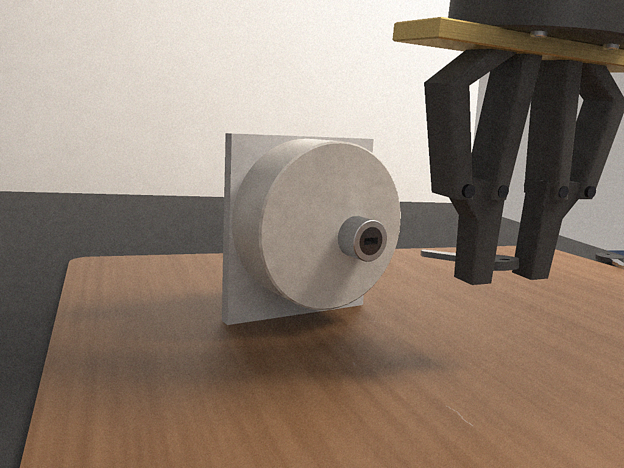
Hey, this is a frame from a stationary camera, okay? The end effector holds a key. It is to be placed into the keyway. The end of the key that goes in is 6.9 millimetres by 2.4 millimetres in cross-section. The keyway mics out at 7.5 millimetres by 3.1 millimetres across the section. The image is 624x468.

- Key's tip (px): (422, 252)
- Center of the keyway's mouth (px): (371, 241)
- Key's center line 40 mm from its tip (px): (503, 263)
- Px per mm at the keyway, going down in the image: 2.2
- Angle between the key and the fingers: 82°
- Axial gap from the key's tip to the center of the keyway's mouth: 19 mm
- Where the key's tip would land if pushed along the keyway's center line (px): (393, 244)
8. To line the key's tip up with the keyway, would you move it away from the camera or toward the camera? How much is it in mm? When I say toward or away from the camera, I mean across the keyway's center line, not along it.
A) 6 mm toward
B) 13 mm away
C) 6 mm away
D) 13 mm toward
D
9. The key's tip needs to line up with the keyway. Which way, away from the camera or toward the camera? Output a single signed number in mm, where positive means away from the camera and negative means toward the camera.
-13
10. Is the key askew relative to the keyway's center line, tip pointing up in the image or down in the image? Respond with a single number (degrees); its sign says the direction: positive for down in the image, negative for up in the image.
+7
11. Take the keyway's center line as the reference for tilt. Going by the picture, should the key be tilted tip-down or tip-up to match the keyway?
tip-up
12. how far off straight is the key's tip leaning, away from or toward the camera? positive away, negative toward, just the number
-5°
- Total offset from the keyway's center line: 13 mm
